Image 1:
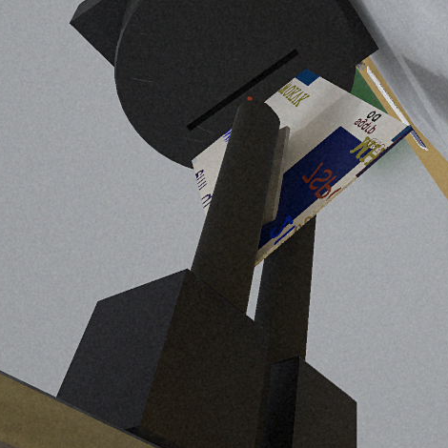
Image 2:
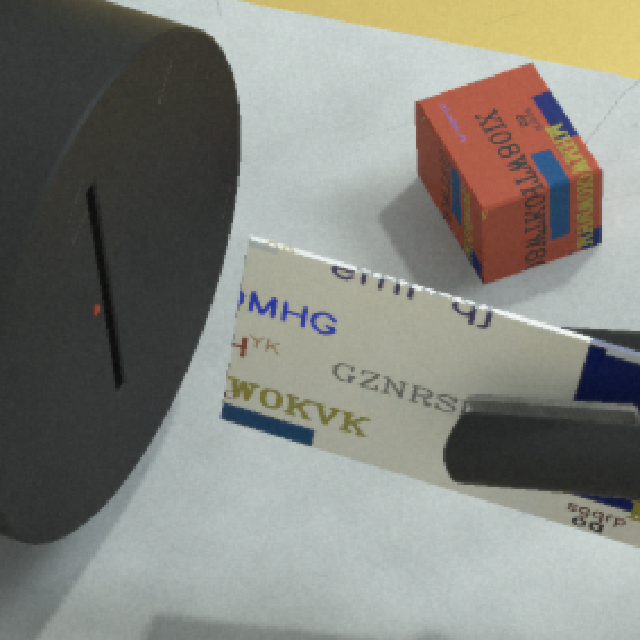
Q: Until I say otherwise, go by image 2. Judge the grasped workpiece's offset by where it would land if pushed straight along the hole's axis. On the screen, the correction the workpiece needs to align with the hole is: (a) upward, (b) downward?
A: (b) downward
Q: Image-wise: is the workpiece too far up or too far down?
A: Too far up
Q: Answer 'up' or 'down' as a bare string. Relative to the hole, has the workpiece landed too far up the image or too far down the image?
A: up
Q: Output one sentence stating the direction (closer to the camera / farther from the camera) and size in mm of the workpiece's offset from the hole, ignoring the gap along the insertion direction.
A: The workpiece is 1.4 mm farther from the camera.
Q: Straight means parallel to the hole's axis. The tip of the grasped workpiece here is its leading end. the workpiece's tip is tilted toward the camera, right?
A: yes
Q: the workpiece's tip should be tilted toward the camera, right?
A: no
